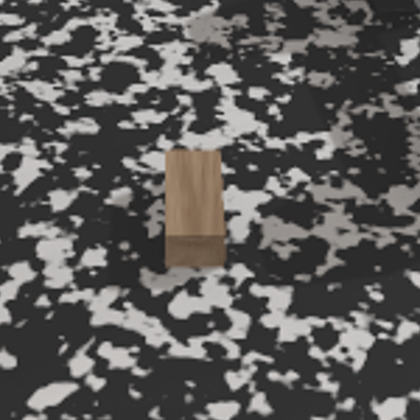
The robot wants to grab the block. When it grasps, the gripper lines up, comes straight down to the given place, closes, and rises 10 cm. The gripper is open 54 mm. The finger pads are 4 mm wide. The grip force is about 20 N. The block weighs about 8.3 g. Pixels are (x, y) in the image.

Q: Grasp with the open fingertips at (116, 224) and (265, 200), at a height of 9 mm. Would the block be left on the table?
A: No
